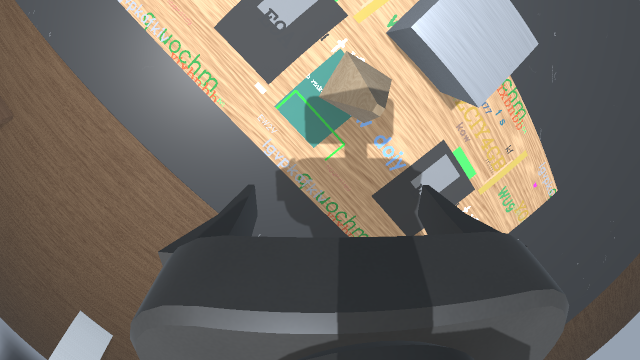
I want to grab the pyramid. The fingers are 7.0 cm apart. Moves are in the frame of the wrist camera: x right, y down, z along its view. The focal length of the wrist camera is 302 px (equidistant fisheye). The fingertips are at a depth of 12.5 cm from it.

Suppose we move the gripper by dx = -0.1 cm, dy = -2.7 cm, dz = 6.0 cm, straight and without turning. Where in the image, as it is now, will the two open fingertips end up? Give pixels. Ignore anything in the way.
(275, 149) and (387, 150)

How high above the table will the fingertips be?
5.3 cm

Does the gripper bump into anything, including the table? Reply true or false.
false

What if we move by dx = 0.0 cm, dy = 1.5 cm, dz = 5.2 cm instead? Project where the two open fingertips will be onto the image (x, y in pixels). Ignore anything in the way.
(275, 220) and (391, 219)

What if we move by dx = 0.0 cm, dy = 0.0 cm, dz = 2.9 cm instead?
(267, 196) and (402, 196)

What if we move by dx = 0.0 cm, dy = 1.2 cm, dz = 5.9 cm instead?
(276, 212) and (389, 212)

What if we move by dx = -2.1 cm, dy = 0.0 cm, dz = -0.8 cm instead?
(203, 200) and (377, 201)

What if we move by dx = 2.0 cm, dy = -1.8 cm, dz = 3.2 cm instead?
(307, 161) and (435, 162)

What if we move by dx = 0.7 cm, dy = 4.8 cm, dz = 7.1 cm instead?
(290, 264) and (393, 262)

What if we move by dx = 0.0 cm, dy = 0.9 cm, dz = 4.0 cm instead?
(271, 212) and (396, 212)

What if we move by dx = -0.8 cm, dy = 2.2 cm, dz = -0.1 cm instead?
(239, 250) and (402, 250)
